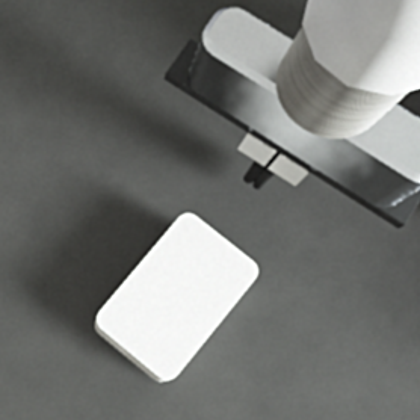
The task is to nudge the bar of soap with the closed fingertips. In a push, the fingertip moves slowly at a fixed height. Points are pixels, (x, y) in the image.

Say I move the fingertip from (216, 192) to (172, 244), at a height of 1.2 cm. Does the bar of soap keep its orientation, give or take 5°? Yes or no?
No
